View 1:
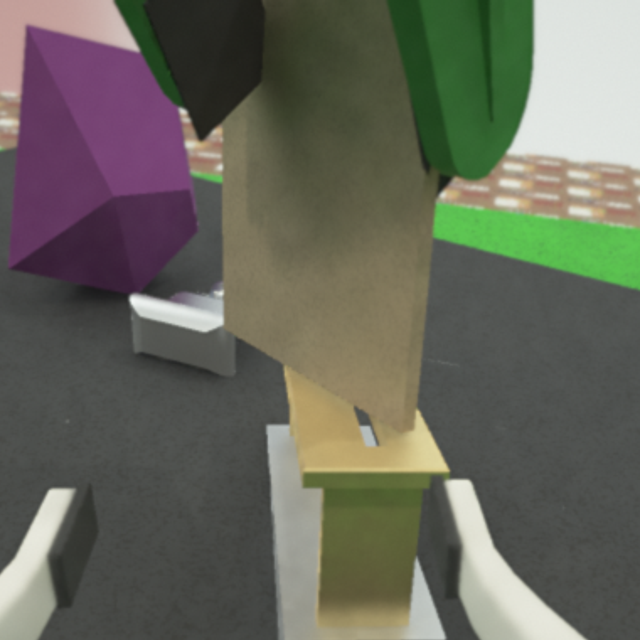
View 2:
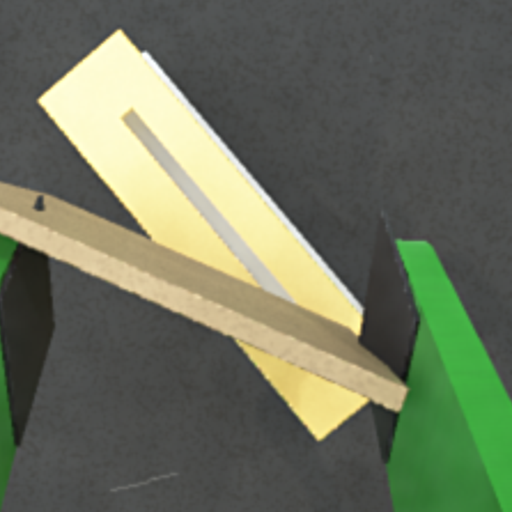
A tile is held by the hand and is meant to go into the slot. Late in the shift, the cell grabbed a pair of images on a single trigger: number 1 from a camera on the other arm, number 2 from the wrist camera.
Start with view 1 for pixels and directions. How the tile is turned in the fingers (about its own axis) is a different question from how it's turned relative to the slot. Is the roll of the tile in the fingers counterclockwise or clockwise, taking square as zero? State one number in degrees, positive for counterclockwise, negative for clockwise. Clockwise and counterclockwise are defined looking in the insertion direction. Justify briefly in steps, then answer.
Across its leading end, its midline runs from [299, 374] to [311, 372]
Square in the fingers, that would run from [301, 374] to [309, 371]
So it's rolled about 21° clockwise
=> -21
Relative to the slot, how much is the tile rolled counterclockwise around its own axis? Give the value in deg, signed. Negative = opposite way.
+26
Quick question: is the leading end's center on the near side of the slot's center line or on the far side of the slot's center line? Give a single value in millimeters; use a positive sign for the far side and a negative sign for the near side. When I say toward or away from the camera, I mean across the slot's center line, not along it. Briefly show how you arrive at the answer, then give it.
Leading end at [305, 373], slot at [352, 377]
Gap along the axis ≈ 0.8 mm
Pushed straight in, it lands at [305, 377]
Its miss has a component of 1.7 px to the near side
Scale that way ≈ 1.66 px/mm
Offset = 1.7 / 1.66 = 1.0 mm
=> -1.0
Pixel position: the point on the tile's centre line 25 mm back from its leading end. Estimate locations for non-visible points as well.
[310, 241]
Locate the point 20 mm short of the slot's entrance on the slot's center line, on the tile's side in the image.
[358, 274]
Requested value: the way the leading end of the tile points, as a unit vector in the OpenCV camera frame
[-0.05, 0.89, 0.45]
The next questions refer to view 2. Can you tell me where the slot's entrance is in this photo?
[230, 237]
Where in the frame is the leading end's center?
[195, 266]
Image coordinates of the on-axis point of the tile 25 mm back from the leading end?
[179, 268]
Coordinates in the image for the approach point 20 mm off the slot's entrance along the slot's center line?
[222, 234]
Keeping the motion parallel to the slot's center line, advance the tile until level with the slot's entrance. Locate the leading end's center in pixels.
[195, 266]
